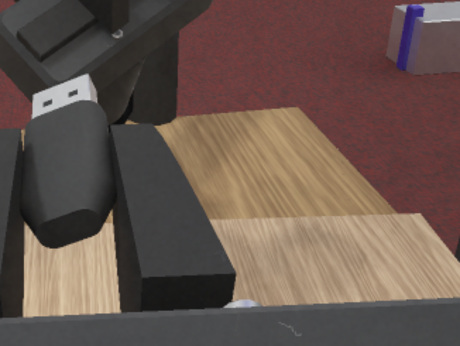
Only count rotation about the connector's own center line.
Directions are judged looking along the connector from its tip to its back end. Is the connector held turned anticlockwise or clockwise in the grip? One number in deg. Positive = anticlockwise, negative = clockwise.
-22
